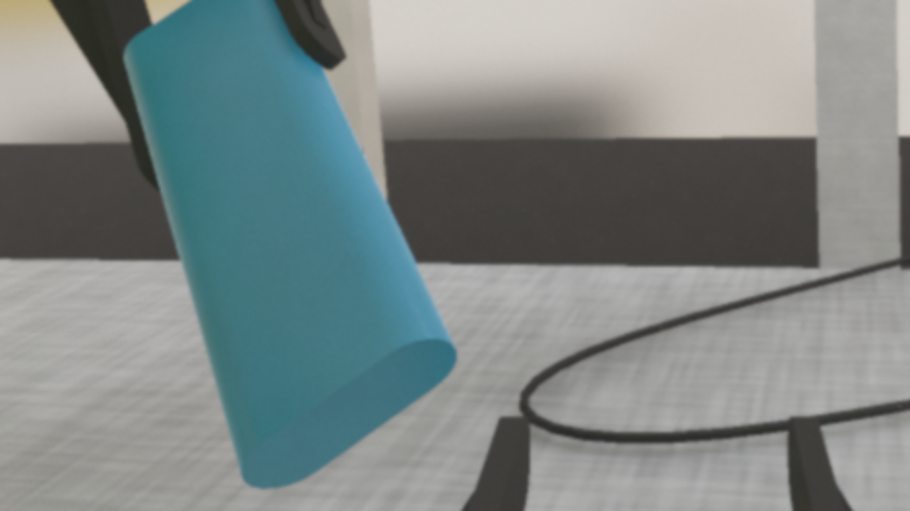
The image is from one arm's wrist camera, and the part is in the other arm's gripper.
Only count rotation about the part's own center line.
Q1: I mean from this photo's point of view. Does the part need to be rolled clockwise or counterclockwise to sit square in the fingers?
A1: Counterclockwise

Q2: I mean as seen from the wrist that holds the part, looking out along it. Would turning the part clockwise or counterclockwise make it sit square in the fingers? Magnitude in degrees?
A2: 9° clockwise
